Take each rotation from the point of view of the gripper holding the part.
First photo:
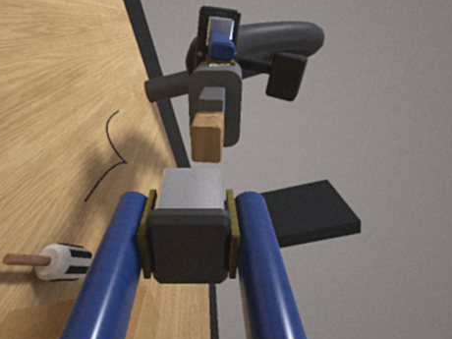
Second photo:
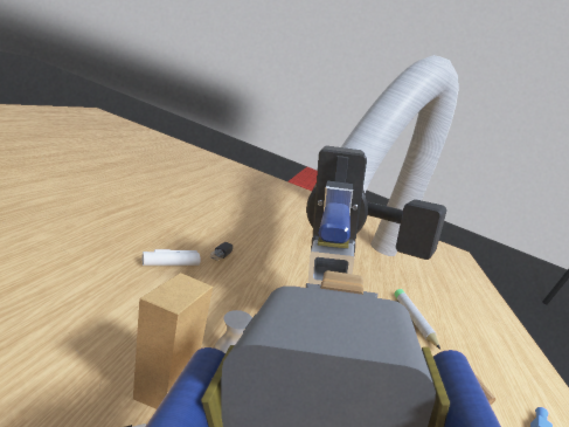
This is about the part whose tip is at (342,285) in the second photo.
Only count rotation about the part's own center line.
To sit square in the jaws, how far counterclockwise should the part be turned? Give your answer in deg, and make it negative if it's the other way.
7.3
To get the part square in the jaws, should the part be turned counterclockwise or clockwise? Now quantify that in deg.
Counterclockwise, 7.3 deg
